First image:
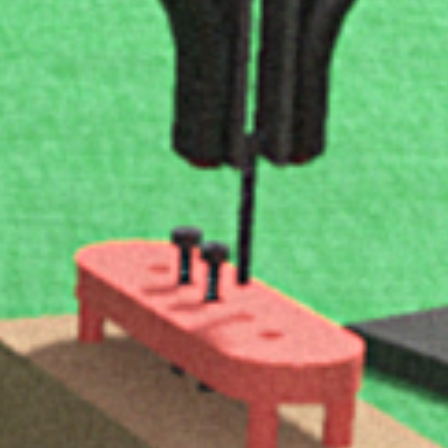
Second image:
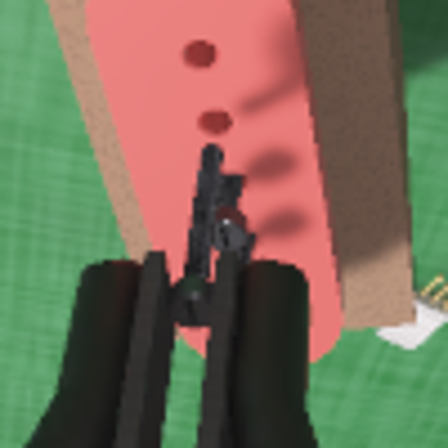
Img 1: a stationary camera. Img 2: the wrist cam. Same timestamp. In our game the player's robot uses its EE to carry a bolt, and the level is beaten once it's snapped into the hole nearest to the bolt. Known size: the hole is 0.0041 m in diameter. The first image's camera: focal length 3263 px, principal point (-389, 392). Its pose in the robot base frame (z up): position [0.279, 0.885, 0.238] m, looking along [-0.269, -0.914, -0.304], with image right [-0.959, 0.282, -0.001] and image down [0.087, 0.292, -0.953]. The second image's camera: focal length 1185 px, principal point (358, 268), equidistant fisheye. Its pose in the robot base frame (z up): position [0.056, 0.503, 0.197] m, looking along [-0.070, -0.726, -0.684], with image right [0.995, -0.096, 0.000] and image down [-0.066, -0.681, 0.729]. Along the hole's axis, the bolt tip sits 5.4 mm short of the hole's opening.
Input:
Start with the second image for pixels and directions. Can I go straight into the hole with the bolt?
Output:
Yes. It's lined up and straight, so guide it straight in.
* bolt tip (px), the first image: (242, 285)
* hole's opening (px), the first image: (240, 316)
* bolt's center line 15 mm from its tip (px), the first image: (247, 198)
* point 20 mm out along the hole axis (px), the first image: (247, 201)
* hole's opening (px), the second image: (216, 123)
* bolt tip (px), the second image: (212, 151)
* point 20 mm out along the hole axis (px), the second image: (201, 237)
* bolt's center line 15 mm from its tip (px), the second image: (200, 239)
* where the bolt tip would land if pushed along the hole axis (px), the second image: (216, 123)
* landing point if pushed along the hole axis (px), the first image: (240, 316)
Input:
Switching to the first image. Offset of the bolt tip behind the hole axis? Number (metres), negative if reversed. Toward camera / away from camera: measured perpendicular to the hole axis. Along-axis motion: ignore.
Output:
0.0000
